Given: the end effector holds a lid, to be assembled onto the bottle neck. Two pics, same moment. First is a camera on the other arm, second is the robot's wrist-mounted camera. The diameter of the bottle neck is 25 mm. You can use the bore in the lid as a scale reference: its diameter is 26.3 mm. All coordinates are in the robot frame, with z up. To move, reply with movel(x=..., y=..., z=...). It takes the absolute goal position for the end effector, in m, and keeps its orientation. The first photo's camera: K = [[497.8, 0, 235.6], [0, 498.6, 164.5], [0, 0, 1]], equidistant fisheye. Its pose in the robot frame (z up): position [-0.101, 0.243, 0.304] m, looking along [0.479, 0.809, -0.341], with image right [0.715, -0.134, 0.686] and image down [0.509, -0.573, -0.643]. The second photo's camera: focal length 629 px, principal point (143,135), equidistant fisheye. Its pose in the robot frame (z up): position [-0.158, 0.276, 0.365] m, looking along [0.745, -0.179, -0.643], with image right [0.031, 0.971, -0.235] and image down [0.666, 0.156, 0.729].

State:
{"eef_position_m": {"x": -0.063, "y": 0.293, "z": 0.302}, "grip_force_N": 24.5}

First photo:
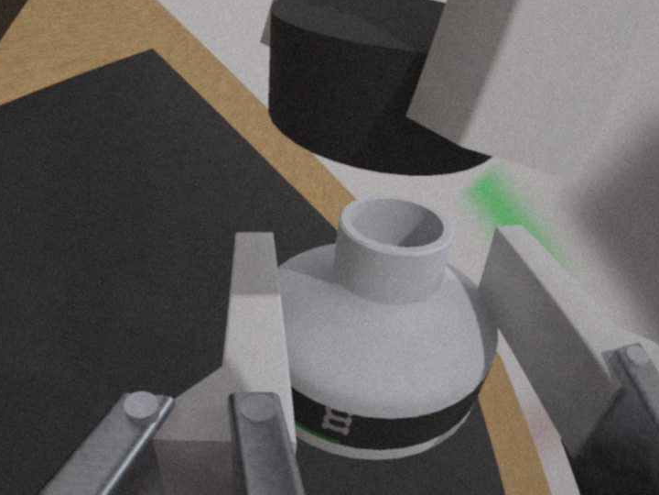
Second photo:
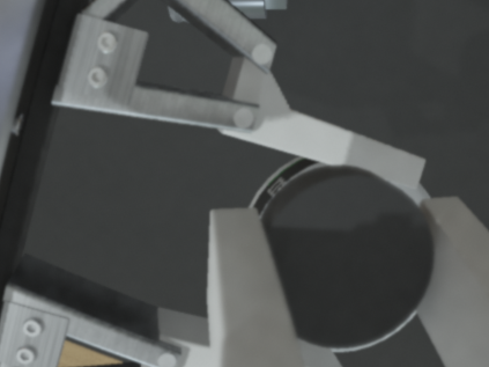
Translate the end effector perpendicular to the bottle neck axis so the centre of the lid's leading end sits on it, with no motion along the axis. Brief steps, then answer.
Now at {"x": -0.063, "y": 0.293, "z": 0.302}
Move by {"x": 0.018, "y": 0.027, "z": 0.009}
x: -0.063 + 0.018 = -0.045
y: 0.293 + 0.027 = 0.320
z: 0.302 + 0.009 = 0.311
Final answer: movel(x=-0.045, y=0.320, z=0.311)
